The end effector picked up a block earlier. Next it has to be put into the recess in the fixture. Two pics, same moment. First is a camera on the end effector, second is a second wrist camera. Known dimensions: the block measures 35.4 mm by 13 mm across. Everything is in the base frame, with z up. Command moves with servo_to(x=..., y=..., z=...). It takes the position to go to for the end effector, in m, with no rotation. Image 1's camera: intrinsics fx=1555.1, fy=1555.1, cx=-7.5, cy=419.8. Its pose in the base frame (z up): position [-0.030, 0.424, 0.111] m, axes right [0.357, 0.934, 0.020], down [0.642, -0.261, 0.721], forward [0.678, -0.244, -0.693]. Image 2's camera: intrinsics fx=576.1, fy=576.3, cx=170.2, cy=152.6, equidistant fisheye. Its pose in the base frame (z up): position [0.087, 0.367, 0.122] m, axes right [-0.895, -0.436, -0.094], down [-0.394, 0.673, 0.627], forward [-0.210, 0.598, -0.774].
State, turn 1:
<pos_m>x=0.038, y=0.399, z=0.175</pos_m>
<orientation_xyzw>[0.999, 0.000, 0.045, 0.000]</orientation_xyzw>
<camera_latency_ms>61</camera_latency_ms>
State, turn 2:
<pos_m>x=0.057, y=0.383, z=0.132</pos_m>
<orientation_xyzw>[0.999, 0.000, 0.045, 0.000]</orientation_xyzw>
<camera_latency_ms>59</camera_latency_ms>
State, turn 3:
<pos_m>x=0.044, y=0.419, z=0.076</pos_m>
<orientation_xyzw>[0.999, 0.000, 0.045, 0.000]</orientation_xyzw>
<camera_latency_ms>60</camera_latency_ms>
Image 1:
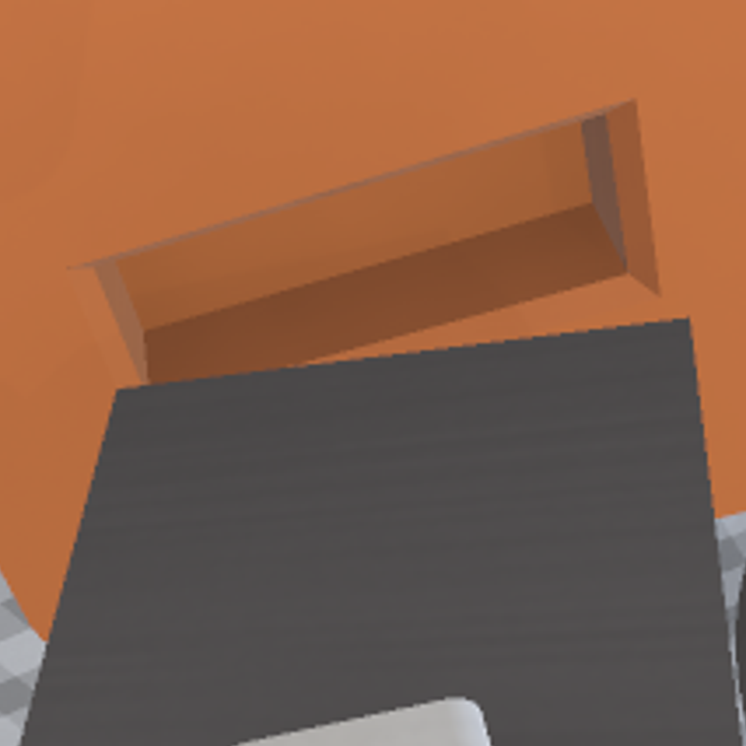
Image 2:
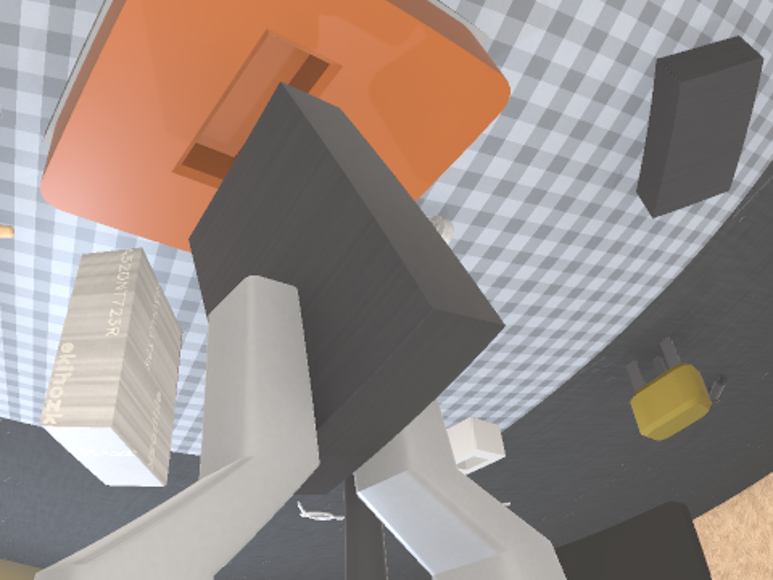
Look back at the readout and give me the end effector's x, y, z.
x=0.044, y=0.419, z=0.076
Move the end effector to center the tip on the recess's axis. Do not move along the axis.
servo_to(x=0.044, y=0.419, z=0.076)
